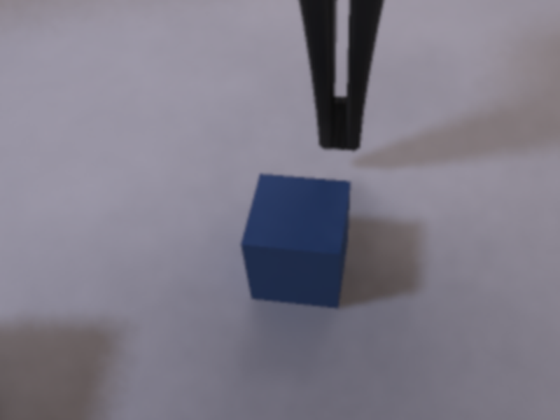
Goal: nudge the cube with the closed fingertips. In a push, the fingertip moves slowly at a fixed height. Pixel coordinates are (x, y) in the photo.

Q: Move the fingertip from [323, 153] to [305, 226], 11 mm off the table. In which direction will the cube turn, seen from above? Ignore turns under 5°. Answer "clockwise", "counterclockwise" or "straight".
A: straight
